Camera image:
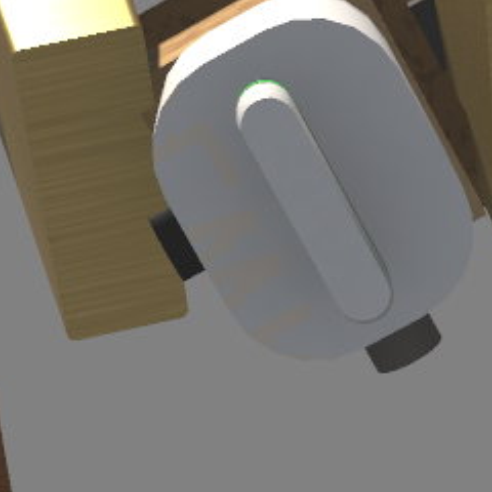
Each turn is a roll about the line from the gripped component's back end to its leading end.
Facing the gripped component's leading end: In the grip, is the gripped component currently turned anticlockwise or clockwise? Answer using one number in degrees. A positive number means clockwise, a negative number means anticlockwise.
-18
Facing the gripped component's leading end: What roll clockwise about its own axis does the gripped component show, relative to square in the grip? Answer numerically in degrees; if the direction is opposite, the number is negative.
-18
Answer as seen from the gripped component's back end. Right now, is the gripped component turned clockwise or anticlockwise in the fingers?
Clockwise
